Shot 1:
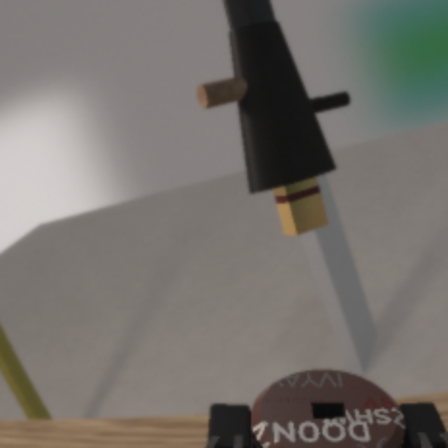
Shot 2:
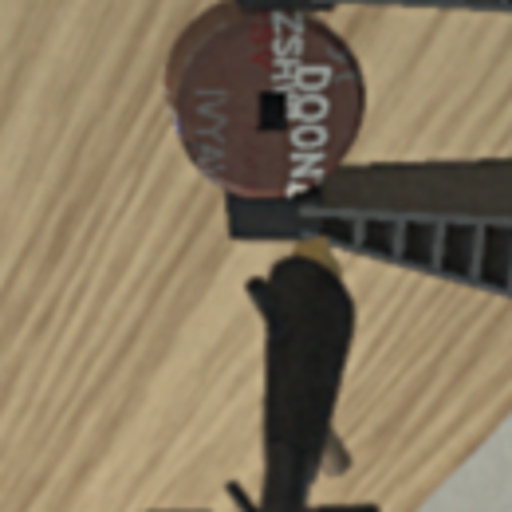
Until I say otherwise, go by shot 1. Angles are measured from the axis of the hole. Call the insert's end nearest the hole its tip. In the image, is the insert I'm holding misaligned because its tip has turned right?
Yes

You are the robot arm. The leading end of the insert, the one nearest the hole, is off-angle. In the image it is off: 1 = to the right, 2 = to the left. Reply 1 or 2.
1

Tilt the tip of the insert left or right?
Left

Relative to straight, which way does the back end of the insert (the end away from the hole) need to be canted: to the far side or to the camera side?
Camera side

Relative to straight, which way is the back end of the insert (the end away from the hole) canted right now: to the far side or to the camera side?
Far side

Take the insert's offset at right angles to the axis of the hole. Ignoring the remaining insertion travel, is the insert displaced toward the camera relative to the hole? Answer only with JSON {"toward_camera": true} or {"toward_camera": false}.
{"toward_camera": false}

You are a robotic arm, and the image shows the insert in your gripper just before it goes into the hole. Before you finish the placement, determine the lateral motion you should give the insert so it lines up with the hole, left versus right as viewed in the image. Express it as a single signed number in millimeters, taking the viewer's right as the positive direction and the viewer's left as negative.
+7.8 mm

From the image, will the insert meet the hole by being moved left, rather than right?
No
